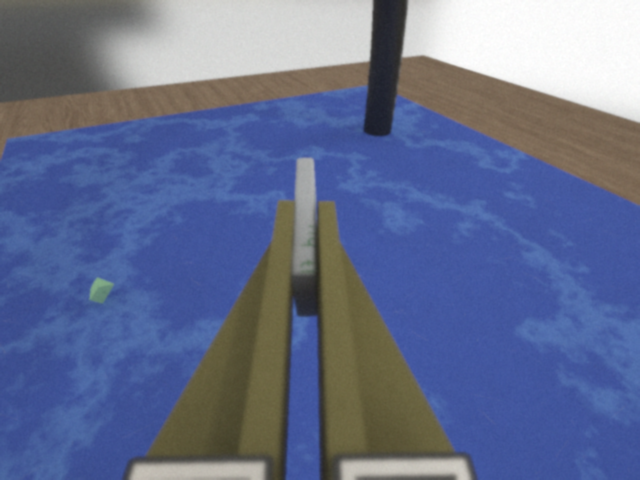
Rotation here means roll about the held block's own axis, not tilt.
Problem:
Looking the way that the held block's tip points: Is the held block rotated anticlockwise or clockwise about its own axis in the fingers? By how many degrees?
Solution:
5° anticlockwise
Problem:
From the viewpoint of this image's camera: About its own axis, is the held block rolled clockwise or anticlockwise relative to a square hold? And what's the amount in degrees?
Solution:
5° anticlockwise
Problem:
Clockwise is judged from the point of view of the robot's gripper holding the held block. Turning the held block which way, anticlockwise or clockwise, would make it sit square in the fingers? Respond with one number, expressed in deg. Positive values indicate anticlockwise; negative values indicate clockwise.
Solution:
-5
